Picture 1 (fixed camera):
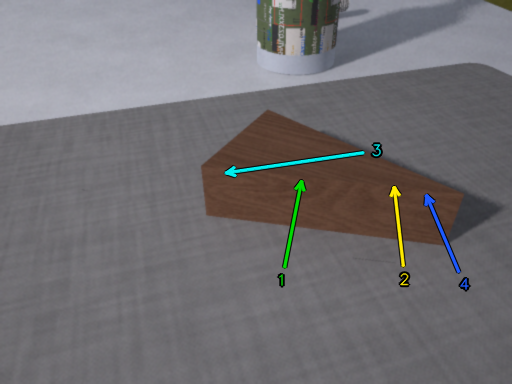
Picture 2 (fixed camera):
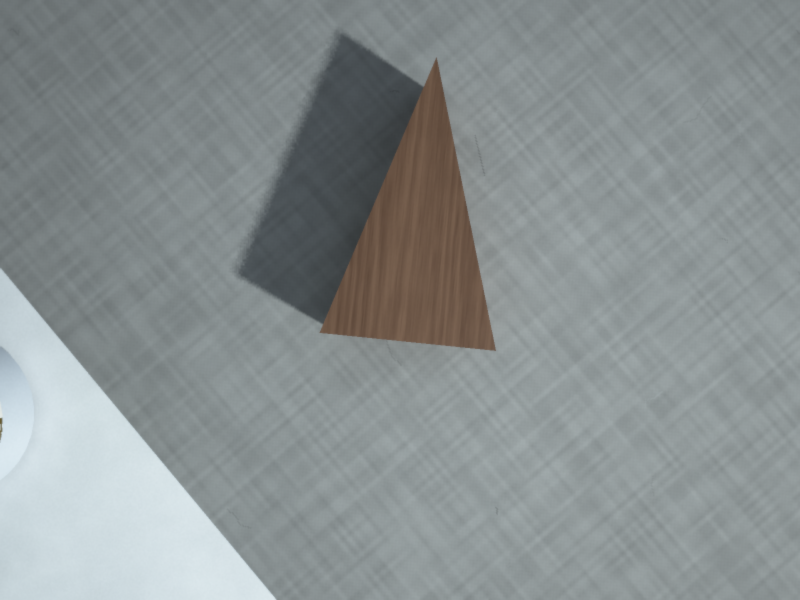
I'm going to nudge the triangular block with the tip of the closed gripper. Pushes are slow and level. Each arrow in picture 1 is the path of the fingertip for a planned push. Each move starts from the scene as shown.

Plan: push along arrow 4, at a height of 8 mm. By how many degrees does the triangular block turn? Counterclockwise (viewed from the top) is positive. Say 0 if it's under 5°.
26

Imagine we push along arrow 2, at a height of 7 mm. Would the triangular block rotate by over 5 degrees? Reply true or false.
true
